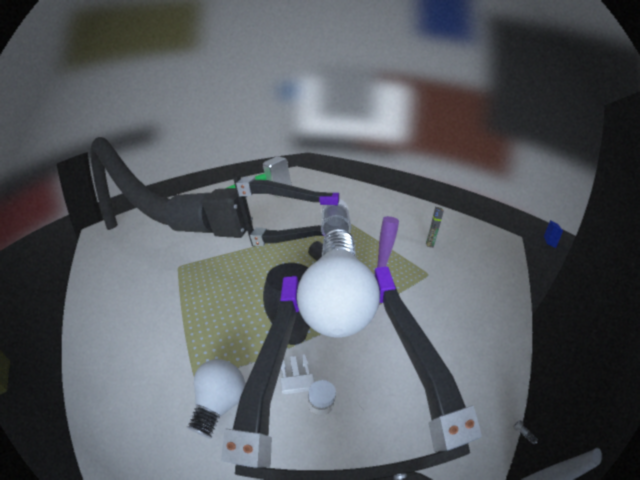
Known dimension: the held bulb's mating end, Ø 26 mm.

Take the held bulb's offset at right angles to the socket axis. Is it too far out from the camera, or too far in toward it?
Too far in toward the camera, 16.9 mm.
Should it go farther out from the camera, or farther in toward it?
Farther out from the camera, 16.9 mm.
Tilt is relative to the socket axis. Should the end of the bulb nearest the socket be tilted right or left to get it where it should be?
left
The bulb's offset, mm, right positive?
1.9 mm
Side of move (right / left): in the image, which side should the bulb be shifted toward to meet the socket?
Left
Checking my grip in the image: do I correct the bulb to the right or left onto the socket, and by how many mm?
Left, 1.9 mm
